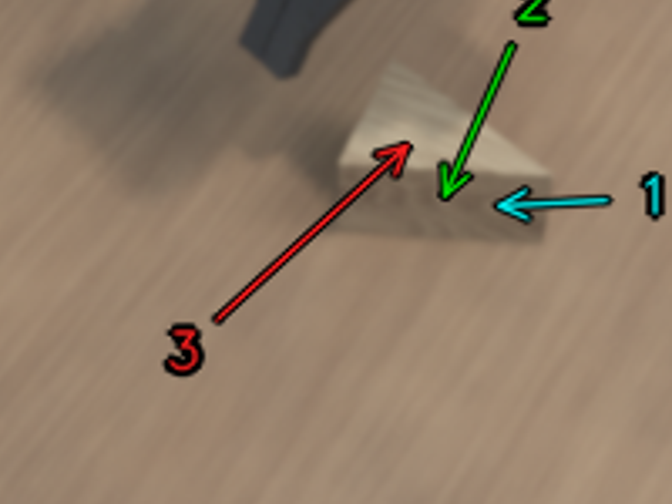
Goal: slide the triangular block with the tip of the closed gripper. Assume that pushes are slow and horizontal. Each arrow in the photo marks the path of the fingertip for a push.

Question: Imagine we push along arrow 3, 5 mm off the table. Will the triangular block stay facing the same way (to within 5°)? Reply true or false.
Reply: false
